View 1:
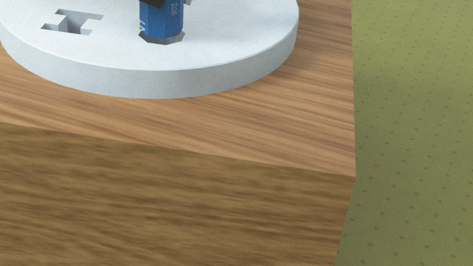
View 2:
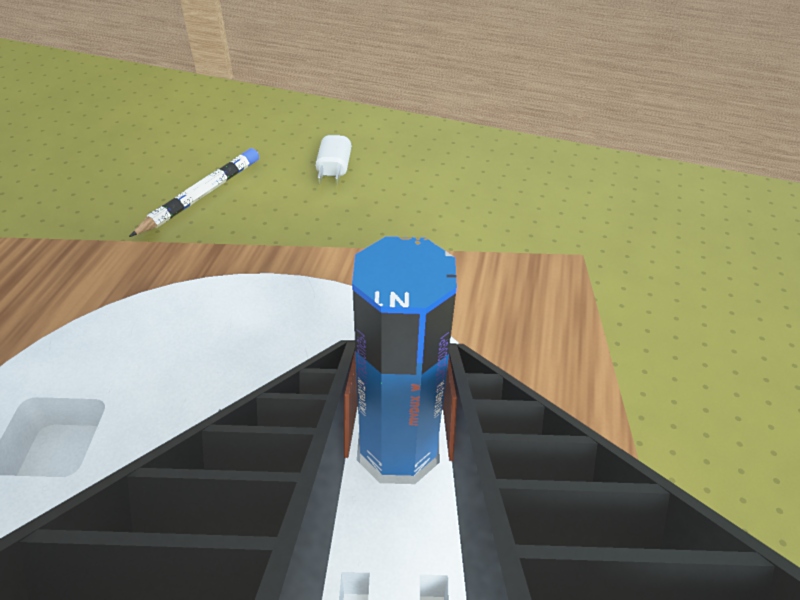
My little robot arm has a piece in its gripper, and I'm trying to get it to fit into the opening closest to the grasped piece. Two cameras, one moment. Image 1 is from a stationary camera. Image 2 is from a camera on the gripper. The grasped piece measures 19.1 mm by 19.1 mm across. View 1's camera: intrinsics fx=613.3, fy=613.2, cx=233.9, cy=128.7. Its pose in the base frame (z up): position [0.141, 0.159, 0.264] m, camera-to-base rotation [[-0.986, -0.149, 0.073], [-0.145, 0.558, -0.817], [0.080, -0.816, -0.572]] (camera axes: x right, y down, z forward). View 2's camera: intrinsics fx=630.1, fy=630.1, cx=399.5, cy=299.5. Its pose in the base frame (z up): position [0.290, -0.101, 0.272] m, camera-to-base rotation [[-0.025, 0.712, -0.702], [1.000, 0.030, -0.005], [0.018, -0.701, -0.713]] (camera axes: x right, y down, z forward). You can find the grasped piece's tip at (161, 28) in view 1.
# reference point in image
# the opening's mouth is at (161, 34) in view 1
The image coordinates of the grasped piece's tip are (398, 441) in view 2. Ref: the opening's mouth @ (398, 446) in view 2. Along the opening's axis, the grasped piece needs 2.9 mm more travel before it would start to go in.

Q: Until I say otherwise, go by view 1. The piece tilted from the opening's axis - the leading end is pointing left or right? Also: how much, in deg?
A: 0 deg
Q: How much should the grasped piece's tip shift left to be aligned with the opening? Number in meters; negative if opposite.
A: 0.000
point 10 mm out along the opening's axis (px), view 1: (162, 14)
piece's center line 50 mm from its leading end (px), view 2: (403, 303)
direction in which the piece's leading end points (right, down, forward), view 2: [-0.02, 0.70, 0.72]
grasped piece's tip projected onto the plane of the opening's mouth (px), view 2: (398, 447)
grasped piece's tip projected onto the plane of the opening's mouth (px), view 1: (161, 34)
